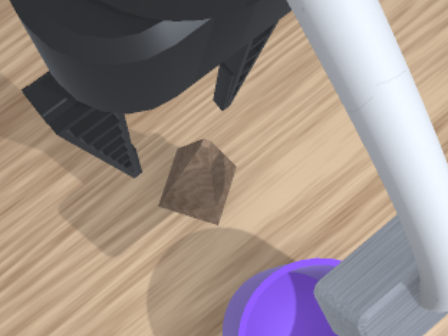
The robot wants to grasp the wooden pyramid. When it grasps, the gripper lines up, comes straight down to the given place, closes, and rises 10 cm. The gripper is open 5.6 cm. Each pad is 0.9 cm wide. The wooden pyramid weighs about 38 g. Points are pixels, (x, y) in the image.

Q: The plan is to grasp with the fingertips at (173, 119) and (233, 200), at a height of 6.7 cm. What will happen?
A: It's held firmly, and lifts cleanly.
